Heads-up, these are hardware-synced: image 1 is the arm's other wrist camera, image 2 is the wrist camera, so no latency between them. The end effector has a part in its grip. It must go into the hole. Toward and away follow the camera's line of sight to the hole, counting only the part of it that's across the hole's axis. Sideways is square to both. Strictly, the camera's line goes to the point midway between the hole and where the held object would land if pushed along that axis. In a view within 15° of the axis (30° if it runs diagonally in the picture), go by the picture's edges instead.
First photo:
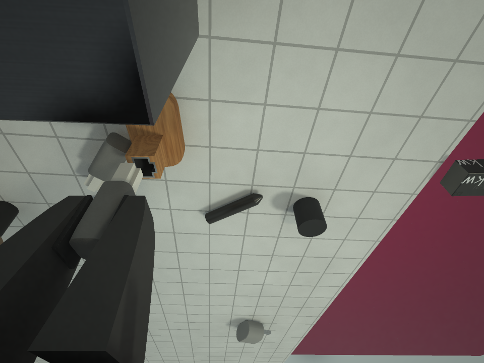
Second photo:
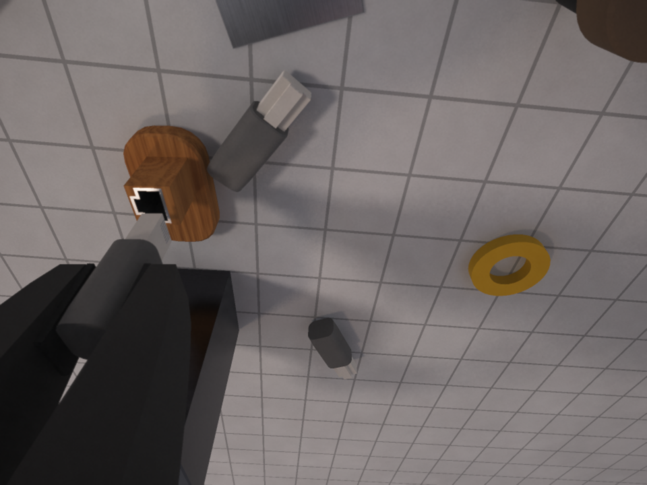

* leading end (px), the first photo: [131, 171]
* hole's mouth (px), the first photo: [143, 167]
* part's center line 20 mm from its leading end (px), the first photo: [116, 200]
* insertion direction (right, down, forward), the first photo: [-0.02, -0.67, 0.74]
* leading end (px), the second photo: [157, 227]
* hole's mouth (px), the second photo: [153, 206]
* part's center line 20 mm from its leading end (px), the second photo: [133, 269]
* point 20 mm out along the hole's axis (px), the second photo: [128, 243]
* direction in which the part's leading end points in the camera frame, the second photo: [0.02, -0.64, 0.77]
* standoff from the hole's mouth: 7.4 mm
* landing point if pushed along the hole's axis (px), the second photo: [165, 214]
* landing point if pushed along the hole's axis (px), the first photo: [135, 162]

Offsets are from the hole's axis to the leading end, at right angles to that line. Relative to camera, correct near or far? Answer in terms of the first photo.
Far

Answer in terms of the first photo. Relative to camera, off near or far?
Near

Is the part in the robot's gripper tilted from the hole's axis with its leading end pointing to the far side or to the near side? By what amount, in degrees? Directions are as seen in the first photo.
0°

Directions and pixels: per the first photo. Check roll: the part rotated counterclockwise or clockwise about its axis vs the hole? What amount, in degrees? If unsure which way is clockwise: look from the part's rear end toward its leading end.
1° counterclockwise

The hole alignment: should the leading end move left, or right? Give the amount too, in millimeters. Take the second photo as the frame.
4.6 mm left

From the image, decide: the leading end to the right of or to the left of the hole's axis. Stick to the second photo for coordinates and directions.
right
